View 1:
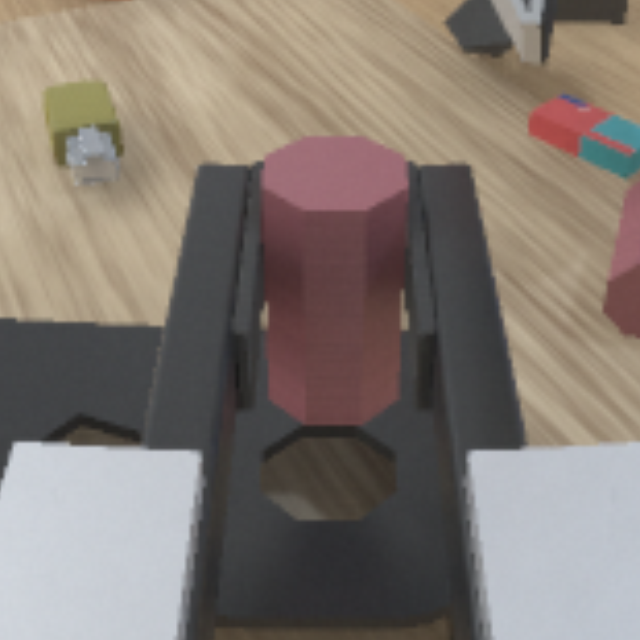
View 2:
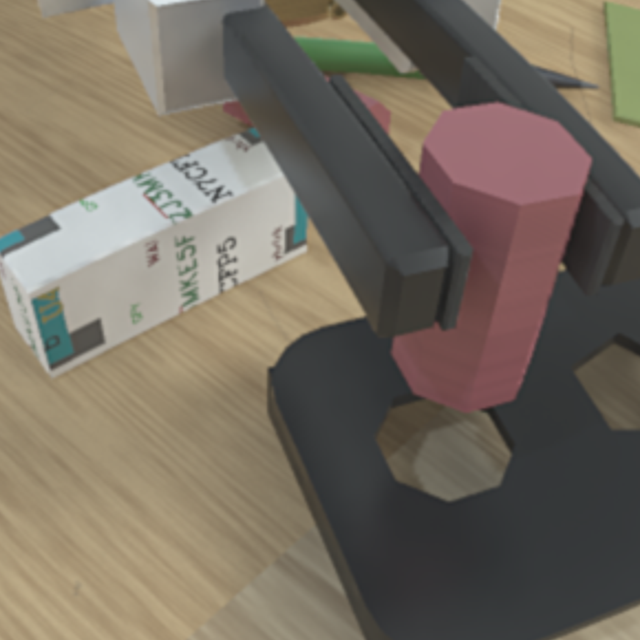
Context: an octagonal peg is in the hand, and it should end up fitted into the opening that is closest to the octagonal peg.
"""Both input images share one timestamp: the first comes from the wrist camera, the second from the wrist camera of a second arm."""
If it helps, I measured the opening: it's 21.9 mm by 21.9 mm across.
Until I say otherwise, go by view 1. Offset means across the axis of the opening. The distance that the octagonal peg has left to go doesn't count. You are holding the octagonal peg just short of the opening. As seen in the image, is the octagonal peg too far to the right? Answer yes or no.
Yes
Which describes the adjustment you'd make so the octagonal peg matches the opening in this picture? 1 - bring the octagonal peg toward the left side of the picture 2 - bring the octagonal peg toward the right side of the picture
1
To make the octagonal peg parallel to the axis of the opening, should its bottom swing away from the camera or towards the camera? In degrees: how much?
0°
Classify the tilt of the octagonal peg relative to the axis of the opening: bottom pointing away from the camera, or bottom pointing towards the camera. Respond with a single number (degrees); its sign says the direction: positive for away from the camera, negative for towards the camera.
0
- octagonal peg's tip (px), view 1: [333, 381]
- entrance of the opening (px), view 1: [328, 471]
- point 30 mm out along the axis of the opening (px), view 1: [328, 332]
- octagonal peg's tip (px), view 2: [461, 357]
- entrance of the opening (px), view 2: [445, 440]
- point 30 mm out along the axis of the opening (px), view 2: [478, 313]
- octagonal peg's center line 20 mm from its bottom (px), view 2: [484, 257]
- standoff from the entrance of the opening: 20 mm
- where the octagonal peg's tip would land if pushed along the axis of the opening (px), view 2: [440, 439]
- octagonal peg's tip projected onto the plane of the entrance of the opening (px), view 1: [333, 473]
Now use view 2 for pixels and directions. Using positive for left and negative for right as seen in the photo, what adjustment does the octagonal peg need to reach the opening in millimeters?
-1 mm
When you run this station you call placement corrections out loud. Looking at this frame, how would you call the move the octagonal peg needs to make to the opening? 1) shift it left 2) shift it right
2
